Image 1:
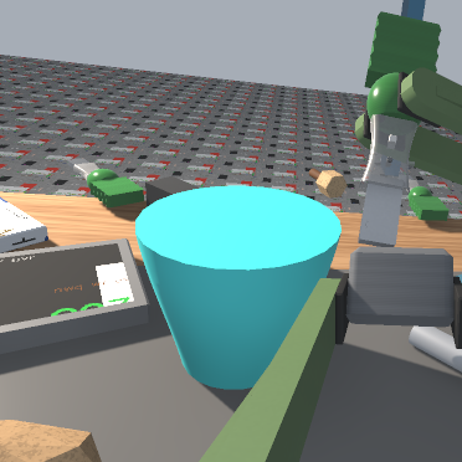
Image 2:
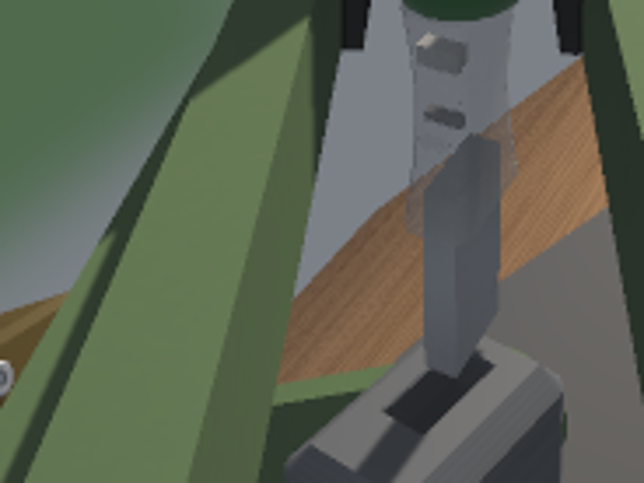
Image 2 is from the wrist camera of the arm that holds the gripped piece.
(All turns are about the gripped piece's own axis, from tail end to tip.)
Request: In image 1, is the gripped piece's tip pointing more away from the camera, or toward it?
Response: Toward
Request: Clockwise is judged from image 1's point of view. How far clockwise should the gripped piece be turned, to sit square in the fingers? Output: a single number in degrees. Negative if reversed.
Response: 26
